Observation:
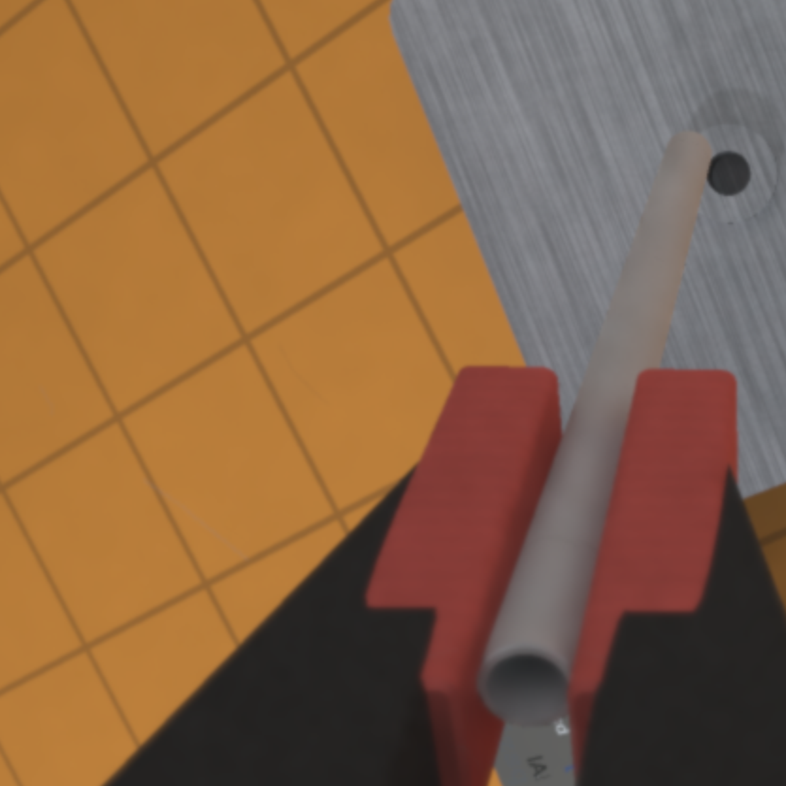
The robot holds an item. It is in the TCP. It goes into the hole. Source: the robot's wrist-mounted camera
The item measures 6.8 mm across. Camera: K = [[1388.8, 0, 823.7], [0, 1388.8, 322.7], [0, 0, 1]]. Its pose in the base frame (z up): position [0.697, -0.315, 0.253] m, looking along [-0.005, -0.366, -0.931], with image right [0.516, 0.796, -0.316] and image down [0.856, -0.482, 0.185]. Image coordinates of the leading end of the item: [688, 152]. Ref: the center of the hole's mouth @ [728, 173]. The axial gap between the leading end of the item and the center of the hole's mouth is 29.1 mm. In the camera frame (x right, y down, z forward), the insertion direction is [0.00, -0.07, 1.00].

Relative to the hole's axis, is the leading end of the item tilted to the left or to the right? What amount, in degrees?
0°

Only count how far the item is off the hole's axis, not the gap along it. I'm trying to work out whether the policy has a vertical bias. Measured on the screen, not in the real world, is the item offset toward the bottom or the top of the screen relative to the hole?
Top

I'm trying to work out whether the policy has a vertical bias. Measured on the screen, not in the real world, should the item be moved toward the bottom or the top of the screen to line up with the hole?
Bottom

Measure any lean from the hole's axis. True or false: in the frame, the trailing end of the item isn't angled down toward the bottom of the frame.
False

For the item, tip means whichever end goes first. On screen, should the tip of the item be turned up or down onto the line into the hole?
down

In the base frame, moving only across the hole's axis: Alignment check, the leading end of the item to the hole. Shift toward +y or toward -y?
+y

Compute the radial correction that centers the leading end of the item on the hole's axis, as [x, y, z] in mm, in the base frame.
[3.6, 2.2, -1.0]

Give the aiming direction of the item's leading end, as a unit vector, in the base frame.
[-0.34, -0.15, -0.93]

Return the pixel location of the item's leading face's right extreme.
[711, 152]

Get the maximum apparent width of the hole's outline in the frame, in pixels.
45 px

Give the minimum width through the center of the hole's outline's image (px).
45 px

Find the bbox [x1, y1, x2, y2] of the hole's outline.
[705, 150, 750, 195]

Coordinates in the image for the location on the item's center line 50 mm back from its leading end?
[652, 273]

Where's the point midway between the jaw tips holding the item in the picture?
[601, 434]

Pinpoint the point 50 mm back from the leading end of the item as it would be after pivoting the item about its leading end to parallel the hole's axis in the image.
[646, 128]

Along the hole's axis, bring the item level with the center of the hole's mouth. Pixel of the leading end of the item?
[705, 162]

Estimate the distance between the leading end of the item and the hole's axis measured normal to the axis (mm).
4.4 mm
